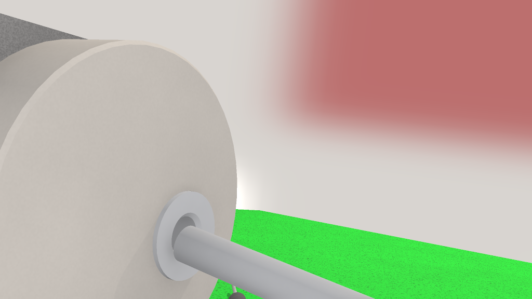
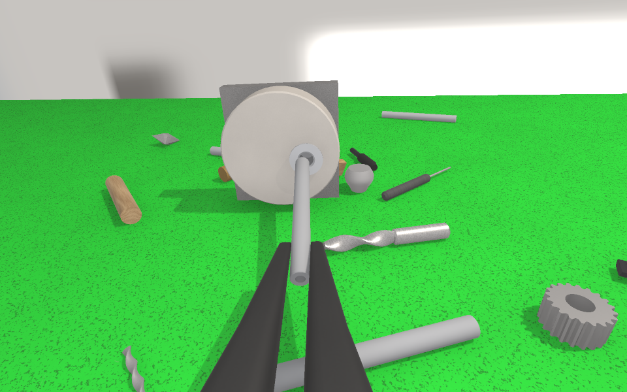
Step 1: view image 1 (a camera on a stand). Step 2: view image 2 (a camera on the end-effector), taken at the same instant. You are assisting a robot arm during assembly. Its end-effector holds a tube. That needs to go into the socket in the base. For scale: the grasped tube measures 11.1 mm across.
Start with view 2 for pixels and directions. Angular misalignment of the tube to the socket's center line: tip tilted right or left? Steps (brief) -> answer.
Tip at [302, 163]
50 mm back along its center line: [301, 200]
If it were straight, that would be at [298, 190]
The difference has a component of 4.1 px right
At about 1.49 px/mm, that's 4.1 / 1.49 = 2.8 mm
Its rear end leans asin(2.8 / 50) = 3° that way, so its tip points left
Answer: left
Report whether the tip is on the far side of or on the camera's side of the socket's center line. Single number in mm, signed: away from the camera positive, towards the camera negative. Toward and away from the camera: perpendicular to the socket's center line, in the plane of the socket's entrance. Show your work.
View 2: tip at [302, 163], socket at [306, 160]
View 1: tip at [186, 243], socket at [187, 236]
Let g be the gap along the axis, d the offset away from view 2's camera, and s the offset to the right in view 2
s ≈ -2.7 mm
In view 2 it looks 2.9 mm out along the axis: 0.36 g + 0.93 d + 0.01 s = 2.9
In view 1 it looks 0.1 mm out along the axis: 0.79 g - 0.01 d + 0.61 s = 0.1
Solving: g = 2.2 mm, d = 2.3 mm
Answer: +2.3
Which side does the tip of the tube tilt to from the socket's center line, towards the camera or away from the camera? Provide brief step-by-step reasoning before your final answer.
Tip at [302, 163]
50 mm back along its center line: [301, 200]
If it were straight, that would be at [298, 190]
The difference has a component of 9.5 px away from the camera
At about 1.32 px/mm, that's 9.5 / 1.32 = 7.2 mm
Its rear end leans asin(7.2 / 50) = 8° that way, so its tip points towards the camera
Answer: towards
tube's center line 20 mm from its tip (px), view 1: [240, 266]
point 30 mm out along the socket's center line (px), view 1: [270, 254]
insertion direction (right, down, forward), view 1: [-0.84, -0.10, 0.54]
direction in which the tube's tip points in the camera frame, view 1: [-0.82, -0.25, 0.51]
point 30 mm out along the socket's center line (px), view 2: [304, 174]
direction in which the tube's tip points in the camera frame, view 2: [-0.02, -0.58, 0.81]
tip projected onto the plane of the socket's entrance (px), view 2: [302, 162]
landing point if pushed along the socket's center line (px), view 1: [180, 242]
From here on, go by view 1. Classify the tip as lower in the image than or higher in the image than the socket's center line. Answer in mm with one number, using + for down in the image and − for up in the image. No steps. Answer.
+2.2
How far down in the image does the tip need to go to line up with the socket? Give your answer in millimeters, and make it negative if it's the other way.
-2.2
